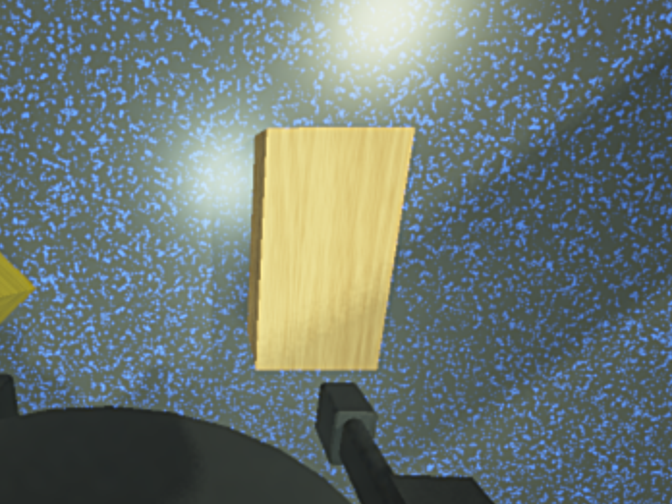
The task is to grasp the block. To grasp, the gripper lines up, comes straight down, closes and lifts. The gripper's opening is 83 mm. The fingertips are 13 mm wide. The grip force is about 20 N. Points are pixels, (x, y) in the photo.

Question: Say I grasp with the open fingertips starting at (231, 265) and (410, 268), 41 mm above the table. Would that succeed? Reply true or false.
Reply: true
